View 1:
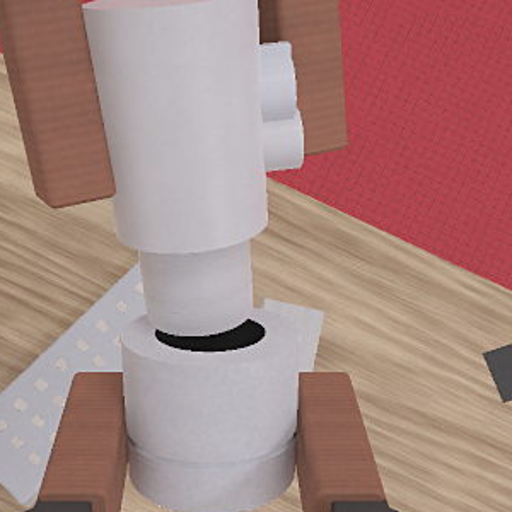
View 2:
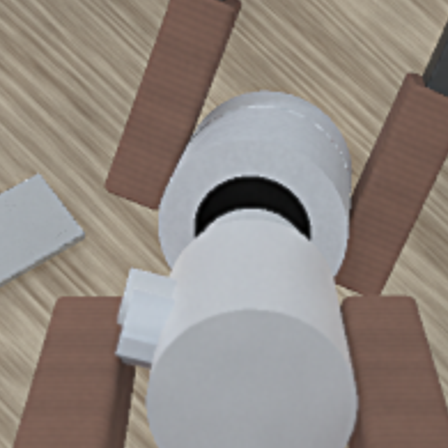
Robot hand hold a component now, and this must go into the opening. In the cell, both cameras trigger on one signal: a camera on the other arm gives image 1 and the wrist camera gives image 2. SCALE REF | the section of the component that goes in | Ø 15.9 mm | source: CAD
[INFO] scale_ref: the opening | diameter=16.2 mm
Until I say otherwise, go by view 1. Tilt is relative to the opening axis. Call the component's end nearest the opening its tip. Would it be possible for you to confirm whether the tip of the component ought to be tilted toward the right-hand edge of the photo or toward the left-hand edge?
It ought to be tilted toward the left-hand edge.

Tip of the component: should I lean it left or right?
Left.

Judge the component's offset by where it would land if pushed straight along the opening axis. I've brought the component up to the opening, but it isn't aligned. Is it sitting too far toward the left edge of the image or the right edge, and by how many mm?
The left edge, 1.4 mm

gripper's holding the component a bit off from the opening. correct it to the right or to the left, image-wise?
to the right

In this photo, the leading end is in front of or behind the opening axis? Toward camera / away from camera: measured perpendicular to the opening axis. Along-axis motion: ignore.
behind

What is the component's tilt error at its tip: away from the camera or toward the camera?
The tip is off by 7° away from the camera.

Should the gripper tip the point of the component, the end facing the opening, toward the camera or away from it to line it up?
Toward the camera
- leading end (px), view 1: (200, 313)
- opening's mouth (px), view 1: (210, 331)
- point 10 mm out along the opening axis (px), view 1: (209, 264)
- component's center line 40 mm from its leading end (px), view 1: (171, 16)
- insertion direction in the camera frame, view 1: [0.01, 0.90, 0.43]
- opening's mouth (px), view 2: (252, 231)
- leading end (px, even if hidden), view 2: (251, 262)
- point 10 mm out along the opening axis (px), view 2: (243, 262)
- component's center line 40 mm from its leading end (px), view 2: (251, 397)
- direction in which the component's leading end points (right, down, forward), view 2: [0.00, -0.39, 0.92]
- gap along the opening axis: 1.6 mm
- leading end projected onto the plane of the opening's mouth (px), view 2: (252, 257)
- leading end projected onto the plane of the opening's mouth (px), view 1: (200, 323)

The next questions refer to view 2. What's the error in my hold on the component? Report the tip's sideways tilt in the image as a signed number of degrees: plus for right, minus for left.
-5°

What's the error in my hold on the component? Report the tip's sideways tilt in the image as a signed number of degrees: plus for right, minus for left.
-5°
